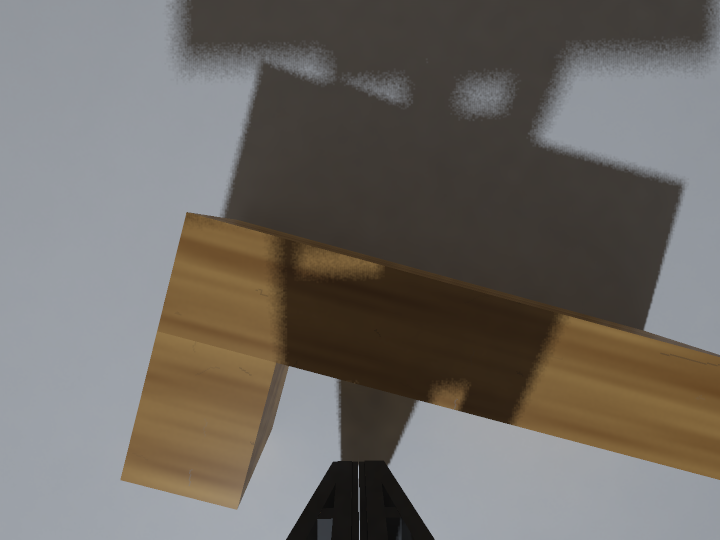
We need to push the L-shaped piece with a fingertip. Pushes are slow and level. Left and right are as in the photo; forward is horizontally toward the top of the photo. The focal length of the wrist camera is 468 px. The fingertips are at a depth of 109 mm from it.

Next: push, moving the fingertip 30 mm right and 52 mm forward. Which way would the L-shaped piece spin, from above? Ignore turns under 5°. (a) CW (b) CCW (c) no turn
b
